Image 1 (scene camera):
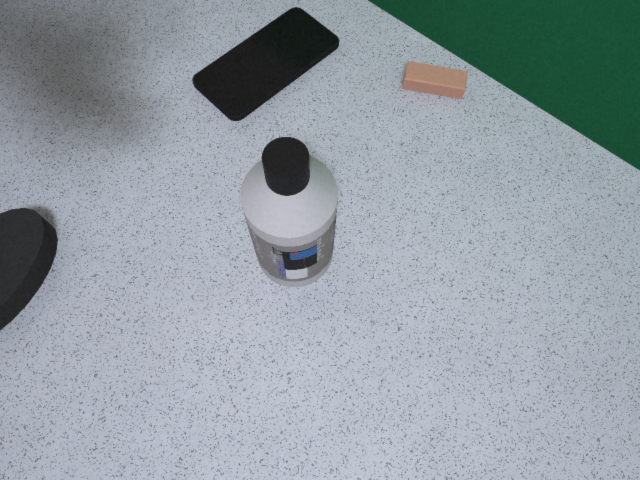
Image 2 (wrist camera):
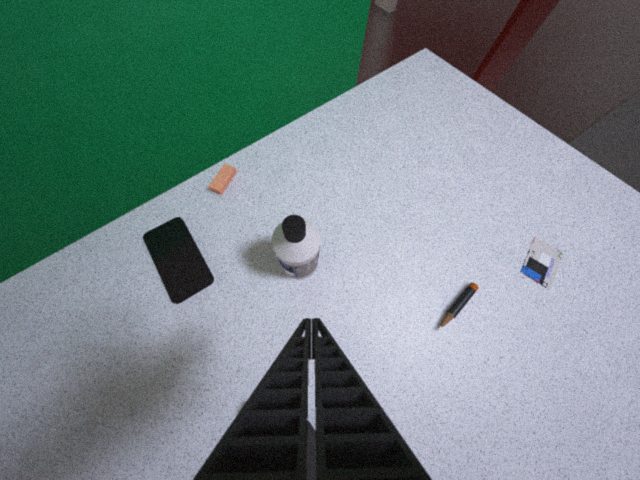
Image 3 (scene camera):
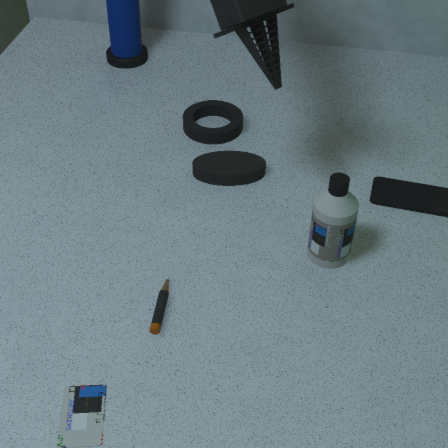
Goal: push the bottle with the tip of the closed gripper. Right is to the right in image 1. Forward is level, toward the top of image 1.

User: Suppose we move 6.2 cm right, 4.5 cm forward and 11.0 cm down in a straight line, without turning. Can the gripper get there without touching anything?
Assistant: Yes
